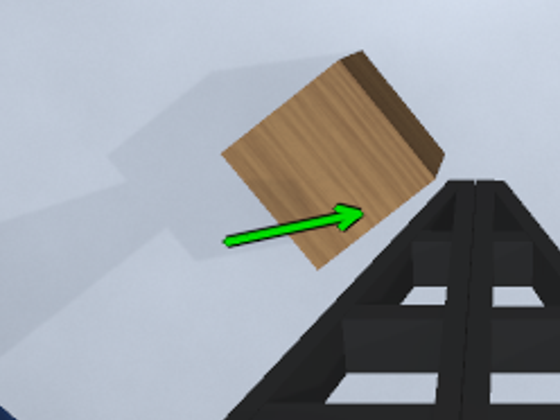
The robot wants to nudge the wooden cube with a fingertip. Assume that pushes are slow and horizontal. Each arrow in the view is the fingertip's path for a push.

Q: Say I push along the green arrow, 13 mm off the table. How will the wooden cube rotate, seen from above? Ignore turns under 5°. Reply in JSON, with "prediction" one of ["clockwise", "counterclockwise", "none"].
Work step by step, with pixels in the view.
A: The push goes from [228, 241] to [357, 213].
In the view, it goes mostly right.
The center of mass is at [341, 153].
The push's line passes below the center of mass.
Pushing right, below the center of mass, turns it counterclockwise.
Answer: {"prediction": "counterclockwise"}
